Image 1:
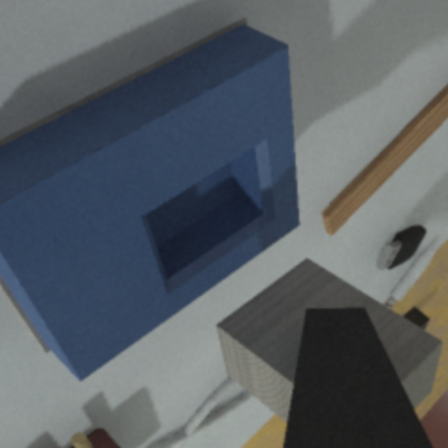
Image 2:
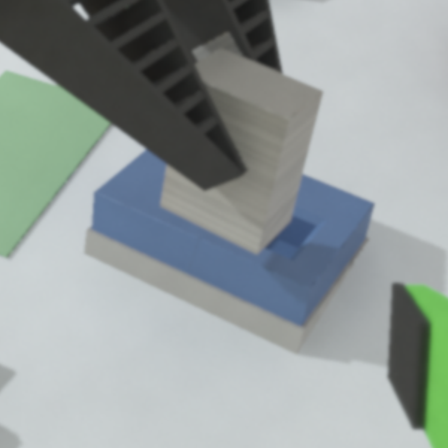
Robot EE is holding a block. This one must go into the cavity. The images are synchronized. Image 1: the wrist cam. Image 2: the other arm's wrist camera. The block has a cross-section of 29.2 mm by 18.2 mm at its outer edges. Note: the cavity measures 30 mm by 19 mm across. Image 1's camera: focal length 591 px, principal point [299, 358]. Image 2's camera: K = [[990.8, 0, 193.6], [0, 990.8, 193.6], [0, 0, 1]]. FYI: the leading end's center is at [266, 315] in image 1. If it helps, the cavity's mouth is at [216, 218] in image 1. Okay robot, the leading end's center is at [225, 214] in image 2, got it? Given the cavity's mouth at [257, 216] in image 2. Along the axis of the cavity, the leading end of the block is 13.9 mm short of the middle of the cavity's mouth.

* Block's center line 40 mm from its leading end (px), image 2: [252, 81]
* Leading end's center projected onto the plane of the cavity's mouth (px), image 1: [228, 287]
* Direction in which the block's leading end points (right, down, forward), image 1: [-0.72, -0.53, 0.46]
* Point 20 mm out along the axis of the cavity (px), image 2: [268, 158]
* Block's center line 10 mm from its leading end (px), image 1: [295, 336]
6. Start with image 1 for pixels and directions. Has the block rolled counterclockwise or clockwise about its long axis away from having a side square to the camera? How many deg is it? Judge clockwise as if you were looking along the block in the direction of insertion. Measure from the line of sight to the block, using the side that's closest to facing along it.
Clockwise, 30°
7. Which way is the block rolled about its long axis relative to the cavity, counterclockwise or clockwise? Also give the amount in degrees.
Clockwise, 2°
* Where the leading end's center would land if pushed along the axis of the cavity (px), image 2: [218, 255]
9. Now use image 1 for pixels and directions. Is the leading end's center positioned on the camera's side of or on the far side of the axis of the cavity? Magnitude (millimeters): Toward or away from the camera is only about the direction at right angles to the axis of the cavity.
Far side, 19 mm
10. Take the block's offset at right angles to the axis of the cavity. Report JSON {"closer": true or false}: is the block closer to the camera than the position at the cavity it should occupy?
{"closer": false}
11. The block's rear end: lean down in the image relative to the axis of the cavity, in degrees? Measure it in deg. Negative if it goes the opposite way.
-2
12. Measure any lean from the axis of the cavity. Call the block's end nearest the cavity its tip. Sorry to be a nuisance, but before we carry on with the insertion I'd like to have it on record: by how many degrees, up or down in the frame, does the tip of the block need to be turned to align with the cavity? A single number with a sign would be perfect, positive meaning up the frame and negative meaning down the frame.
+2°
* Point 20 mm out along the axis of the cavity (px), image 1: [277, 261]
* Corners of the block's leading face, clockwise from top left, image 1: [215, 324], [306, 257], [308, 308], [226, 373]
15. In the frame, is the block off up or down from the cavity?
down
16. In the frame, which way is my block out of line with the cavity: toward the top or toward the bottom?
bottom
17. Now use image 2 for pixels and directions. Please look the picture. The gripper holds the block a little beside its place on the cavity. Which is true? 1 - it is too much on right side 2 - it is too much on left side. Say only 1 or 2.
2
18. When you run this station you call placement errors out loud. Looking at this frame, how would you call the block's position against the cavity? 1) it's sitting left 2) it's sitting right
1
